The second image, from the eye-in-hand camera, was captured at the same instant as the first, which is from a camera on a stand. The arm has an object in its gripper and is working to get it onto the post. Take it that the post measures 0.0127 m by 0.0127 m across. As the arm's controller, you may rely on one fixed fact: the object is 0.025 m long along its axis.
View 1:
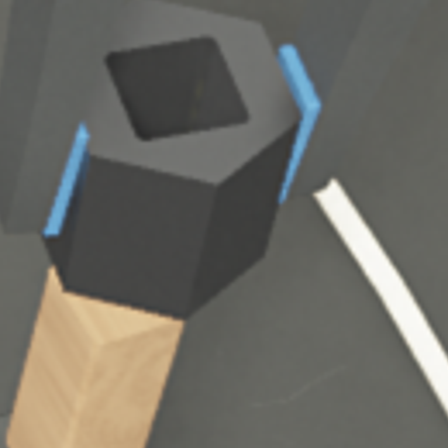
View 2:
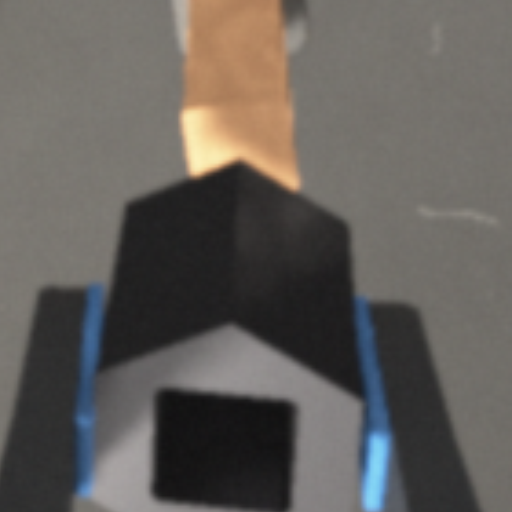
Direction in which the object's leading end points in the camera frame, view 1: [0.02, 0.58, 0.82]
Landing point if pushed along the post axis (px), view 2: (232, 173)
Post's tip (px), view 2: (240, 151)
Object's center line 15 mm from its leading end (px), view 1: (163, 147)

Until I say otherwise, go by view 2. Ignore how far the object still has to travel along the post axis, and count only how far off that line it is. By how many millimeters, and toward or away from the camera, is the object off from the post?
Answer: 3 mm away from the camera.

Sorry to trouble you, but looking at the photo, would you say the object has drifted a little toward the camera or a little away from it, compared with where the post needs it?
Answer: away

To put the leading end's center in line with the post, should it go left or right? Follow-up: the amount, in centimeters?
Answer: Right, 0.1 cm

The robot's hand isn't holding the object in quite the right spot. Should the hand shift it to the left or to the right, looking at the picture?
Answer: It should shift it to the right.
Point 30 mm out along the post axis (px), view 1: (164, 131)

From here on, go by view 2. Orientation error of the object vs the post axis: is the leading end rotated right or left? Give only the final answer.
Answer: Right
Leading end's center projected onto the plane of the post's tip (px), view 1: (119, 314)
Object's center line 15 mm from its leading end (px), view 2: (227, 368)
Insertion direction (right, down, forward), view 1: [-0.02, 0.58, 0.82]
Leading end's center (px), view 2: (233, 266)

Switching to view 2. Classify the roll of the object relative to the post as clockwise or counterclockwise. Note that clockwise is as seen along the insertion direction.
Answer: Clockwise

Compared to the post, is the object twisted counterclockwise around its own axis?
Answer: No
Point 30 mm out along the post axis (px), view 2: (244, 332)
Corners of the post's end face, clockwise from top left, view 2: (181, 110), (287, 100), (298, 191), (195, 200)
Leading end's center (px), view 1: (144, 229)
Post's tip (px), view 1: (118, 292)

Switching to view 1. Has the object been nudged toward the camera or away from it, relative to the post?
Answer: Toward it

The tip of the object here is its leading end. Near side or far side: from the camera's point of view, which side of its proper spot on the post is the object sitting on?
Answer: Near side
